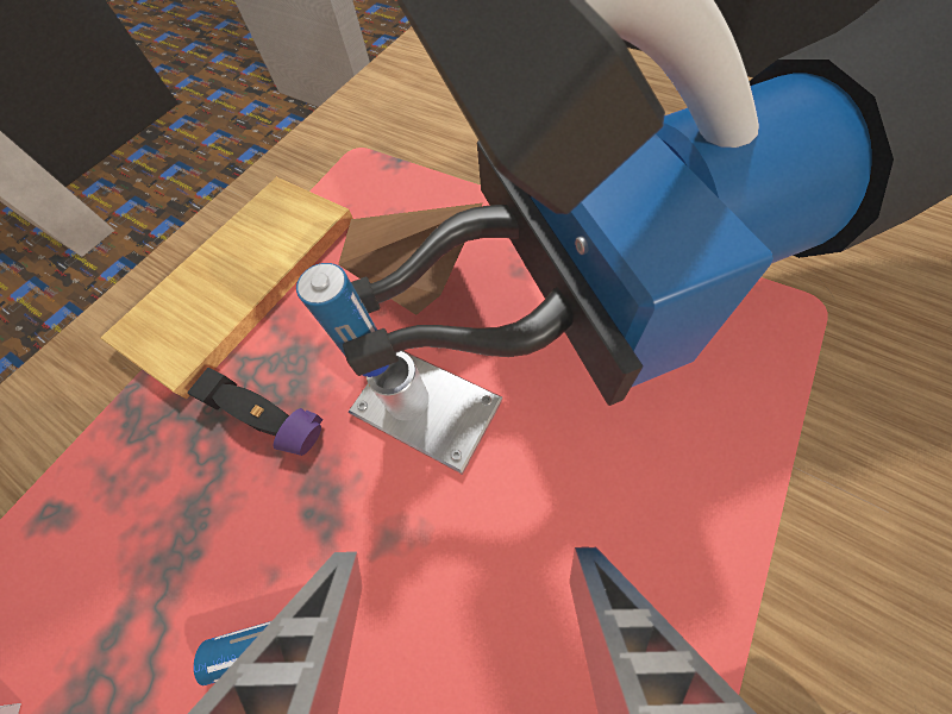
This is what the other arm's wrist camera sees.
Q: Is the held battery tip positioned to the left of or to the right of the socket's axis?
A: left
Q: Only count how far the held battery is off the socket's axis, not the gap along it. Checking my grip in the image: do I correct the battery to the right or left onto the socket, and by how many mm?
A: Right, 4.2 mm
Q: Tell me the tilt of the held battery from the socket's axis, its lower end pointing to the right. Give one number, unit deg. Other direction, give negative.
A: 0
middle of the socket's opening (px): [390, 371]
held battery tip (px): [372, 360]
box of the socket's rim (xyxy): [372, 355, 408, 388]
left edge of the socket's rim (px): [372, 372]
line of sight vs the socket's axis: 29°
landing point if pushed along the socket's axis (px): [380, 371]
